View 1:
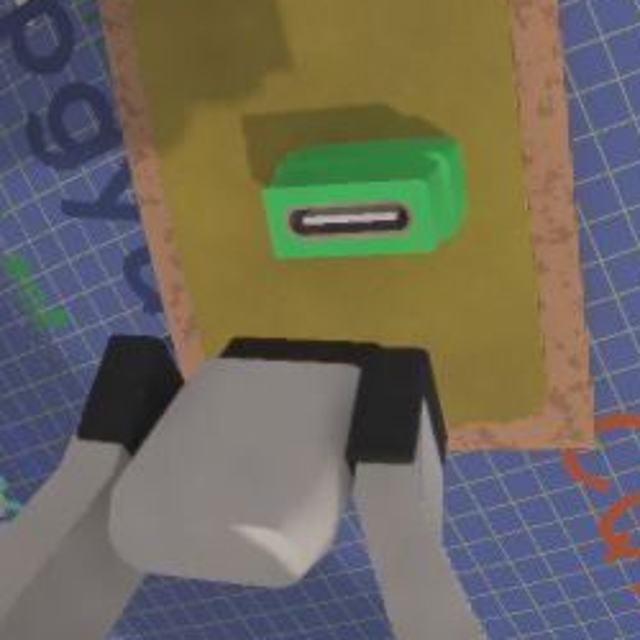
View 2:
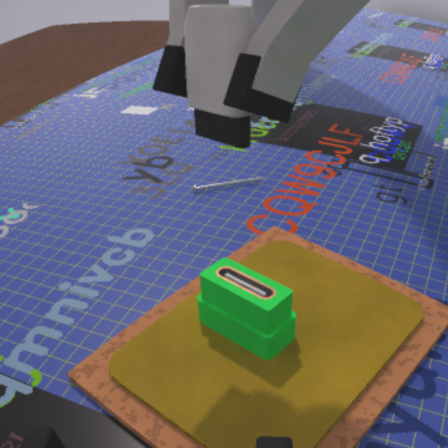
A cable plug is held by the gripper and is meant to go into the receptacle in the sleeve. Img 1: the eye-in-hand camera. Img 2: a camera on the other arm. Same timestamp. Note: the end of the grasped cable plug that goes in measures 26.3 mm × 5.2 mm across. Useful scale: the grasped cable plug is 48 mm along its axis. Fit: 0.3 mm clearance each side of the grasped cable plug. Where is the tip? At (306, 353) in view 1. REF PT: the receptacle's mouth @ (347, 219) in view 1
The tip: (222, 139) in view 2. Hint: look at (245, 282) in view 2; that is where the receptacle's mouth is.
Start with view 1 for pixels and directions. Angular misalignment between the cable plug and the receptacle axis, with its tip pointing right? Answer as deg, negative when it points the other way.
-3

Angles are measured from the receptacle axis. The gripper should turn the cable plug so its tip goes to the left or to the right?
So the tip goes to the right.

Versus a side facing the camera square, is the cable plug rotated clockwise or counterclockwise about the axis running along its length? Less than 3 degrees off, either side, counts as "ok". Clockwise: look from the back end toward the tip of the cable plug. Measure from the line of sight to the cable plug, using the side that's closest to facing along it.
counterclockwise

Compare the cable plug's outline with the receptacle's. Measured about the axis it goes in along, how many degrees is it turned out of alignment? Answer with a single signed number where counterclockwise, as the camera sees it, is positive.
-5 degrees

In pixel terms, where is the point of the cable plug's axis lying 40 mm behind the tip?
(222, 511)

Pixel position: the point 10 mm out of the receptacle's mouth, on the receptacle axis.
(333, 237)

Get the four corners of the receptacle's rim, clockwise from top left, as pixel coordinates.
(287, 210), (405, 203), (409, 229), (292, 235)

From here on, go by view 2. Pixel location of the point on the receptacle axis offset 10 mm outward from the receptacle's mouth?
(244, 262)

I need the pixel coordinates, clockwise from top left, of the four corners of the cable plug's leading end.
(193, 134), (204, 130), (253, 145), (242, 149)

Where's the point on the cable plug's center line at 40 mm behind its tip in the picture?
(219, 28)

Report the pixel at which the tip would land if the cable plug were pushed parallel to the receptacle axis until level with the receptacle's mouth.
(225, 271)

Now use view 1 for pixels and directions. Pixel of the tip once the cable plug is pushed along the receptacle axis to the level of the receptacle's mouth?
(397, 218)

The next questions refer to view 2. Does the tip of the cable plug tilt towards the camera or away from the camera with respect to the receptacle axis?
towards

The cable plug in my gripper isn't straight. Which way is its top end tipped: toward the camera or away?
Away from the camera.
